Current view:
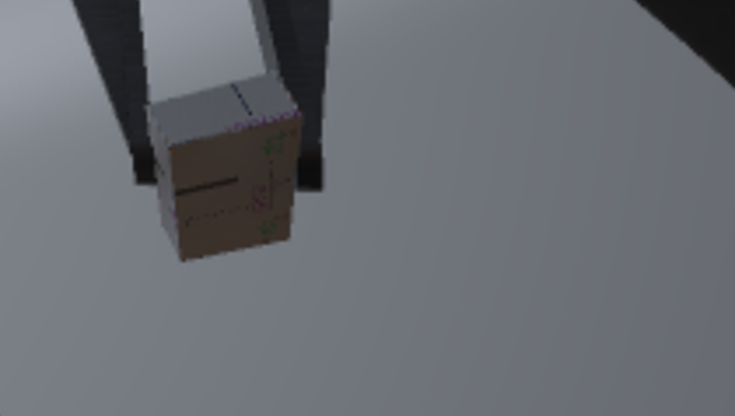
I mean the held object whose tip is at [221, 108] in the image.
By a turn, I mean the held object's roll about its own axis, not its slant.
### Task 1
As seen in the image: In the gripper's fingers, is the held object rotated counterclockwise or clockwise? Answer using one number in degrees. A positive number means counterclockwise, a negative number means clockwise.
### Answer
18.4
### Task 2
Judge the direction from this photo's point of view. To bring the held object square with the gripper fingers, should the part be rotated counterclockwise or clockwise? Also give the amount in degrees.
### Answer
clockwise, 18.4 degrees
